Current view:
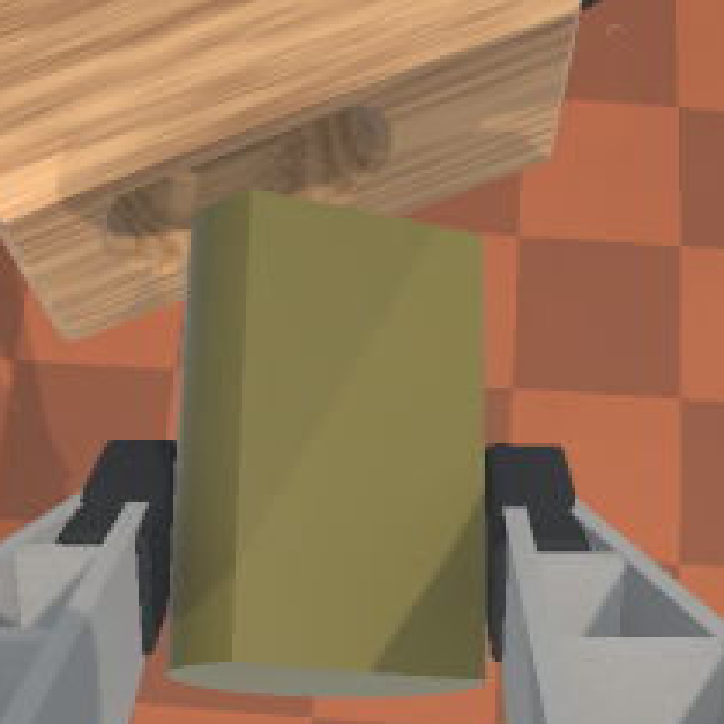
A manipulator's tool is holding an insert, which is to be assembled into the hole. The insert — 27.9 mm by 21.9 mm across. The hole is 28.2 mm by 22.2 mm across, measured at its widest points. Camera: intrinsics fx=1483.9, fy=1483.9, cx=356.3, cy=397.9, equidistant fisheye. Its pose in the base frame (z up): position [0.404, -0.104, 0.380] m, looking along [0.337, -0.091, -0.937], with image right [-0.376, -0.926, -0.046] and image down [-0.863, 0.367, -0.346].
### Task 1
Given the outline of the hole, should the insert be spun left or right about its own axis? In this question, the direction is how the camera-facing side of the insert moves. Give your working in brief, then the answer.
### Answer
Across its leading end, its midline runs from [197, 217] to [465, 268]
Matched to the hole, that would run from [191, 242] to [482, 244]
So it's rolled about 25° right
=> Left
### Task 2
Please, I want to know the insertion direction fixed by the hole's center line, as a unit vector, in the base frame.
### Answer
[1.00, 0.00, 0.05]
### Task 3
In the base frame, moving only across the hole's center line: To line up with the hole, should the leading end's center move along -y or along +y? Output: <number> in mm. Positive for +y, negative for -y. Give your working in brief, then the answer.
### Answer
Move right ≈ -5.7 mm, along [0.00, -0.99, 0.10]
Move to the far side ≈ -0.6 mm, along [0.05, -0.10, -0.99]
y: -5.7 × -0.99 + -0.6 × -0.1 = 5.7 mm
=> 5.7
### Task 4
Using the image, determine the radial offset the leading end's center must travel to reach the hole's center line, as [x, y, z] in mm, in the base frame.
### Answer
[0.0, 5.7, 0.0]
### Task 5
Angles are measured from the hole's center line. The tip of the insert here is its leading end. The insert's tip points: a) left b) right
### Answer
b
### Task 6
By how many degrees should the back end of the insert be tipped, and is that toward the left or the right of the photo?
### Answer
23°, toward the right.
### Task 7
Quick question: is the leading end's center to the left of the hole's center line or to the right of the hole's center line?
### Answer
Right
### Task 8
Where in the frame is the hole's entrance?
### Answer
[248, 191]
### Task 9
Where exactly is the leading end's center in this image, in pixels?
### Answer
[336, 243]
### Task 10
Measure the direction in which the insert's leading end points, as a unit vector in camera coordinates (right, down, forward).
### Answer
[0.02, -0.95, 0.30]
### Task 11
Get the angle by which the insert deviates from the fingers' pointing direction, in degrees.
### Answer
53 degrees
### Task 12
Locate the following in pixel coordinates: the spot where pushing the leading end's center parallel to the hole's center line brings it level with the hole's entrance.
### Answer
[304, 170]
